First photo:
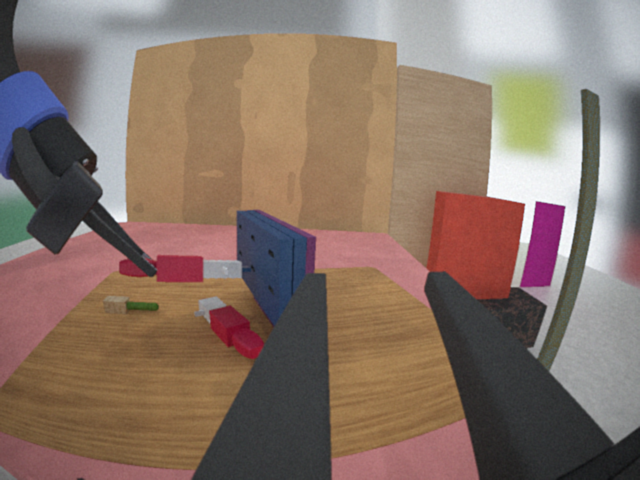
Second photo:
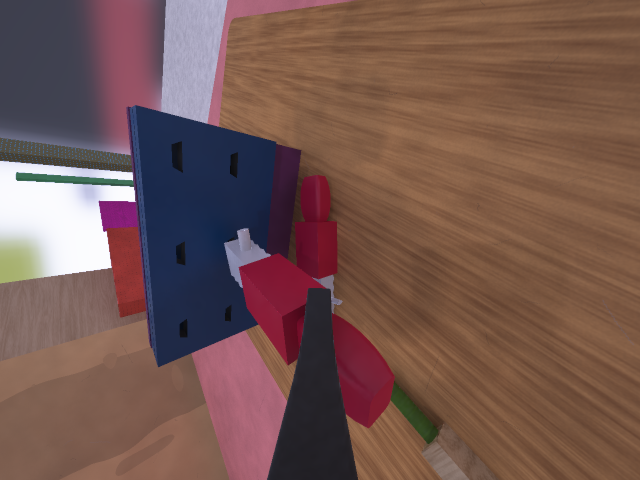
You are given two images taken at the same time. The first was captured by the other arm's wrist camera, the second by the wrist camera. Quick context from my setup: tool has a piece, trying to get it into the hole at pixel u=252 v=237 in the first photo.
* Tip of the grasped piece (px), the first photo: (249,268)
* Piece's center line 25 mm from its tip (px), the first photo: (218,268)
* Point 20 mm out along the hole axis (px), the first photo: (227,239)
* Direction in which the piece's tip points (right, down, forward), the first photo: [0.87, 0.04, 0.50]
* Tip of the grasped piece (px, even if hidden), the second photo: (233,250)
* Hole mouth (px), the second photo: (180,254)
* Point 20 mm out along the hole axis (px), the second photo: (193,271)
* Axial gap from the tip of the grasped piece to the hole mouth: 3 mm
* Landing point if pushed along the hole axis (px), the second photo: (231,248)
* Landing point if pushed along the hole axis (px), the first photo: (252,268)
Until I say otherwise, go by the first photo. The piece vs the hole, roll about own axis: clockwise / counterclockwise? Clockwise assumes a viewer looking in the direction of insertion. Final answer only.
Counterclockwise
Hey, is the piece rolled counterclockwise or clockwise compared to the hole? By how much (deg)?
12.3° counterclockwise
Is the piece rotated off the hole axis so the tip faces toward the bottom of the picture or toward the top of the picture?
Down
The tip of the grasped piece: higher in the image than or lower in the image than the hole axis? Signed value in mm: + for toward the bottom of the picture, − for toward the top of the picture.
24
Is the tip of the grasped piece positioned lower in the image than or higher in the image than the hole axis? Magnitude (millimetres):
24 mm lower
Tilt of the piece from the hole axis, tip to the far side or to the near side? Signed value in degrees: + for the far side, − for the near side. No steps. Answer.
2.6
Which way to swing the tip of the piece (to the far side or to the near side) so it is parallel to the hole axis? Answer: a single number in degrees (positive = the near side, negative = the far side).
2.6
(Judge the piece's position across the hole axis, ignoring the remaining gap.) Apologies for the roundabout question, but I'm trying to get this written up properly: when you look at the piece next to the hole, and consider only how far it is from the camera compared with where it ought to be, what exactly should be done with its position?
Move it closer to the camera
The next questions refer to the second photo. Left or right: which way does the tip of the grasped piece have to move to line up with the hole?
Left
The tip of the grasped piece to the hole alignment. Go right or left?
Left
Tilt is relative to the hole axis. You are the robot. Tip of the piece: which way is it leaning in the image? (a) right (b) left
a
